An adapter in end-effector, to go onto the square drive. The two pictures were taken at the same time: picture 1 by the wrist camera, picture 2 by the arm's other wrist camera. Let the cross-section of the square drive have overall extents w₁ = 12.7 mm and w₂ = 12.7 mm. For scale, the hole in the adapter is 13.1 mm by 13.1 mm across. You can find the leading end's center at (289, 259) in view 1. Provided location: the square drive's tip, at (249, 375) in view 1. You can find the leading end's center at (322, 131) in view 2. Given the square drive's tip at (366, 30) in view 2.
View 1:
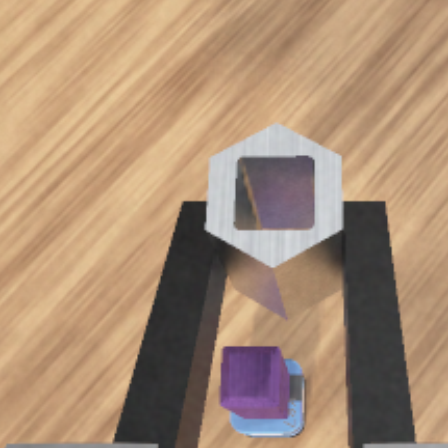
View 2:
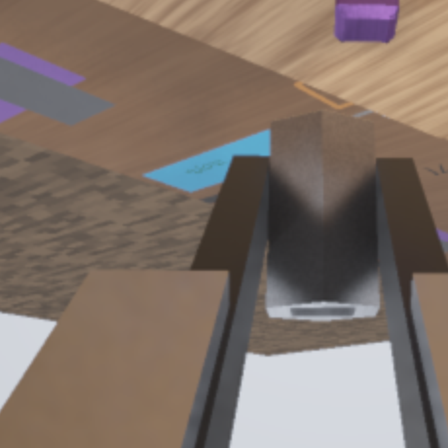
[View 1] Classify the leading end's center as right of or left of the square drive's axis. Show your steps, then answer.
Leading end at (289, 259), square drive at (249, 375)
Gap along the axis ≈ 12.6 mm
Pushed straight on, it lands at (291, 272)
Its miss has a component of 39.1 px right
Scale that way ≈ 4.59 px/mm
Offset = 39.1 / 4.59 = 8.5 mm
So: Right
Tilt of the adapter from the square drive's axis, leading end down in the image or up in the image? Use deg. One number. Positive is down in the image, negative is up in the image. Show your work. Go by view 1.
Leading end at (289, 259)
30 mm back along its center line: (278, 211)
If it were straight, that would be at (282, 220)
The difference has a component of 8.4 px up in the image
At about 5.48 px/mm, that's 8.4 / 5.48 = 1.5 mm
Its rear end leans asin(1.5 / 30) = 3° that way, so its leading end points down in the image
So: 3
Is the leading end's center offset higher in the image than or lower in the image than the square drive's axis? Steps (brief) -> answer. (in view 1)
Leading end at (289, 259), square drive at (249, 375)
Gap along the axis ≈ 12.6 mm
Pushed straight on, it lands at (291, 272)
Its miss has a component of 103.2 px up in the image
Scale that way ≈ 4.64 px/mm
Offset = 103.2 / 4.64 = 22.2 mm
So: Higher
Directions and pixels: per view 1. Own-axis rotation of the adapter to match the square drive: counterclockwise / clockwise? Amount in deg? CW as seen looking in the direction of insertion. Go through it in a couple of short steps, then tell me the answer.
Across its leading end, its midline runs from (235, 259) to (342, 258)
Matched to the square drive, that would run from (235, 259) to (342, 258)
So it's rolled about 0°
So: 0°
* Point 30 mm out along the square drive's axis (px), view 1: (235, 358)
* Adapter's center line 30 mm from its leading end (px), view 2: (322, 265)
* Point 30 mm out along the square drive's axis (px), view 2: (366, 167)
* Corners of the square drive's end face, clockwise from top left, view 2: (341, 15), (394, 17), (389, 44), (339, 43)
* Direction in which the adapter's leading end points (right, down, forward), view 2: [-0.02, -0.93, 0.36]
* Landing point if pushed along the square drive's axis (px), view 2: (323, 81)
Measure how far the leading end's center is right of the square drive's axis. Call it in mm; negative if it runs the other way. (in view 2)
-9.1
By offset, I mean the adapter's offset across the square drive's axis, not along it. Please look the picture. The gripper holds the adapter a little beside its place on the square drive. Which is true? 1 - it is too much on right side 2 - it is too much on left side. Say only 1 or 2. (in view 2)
2
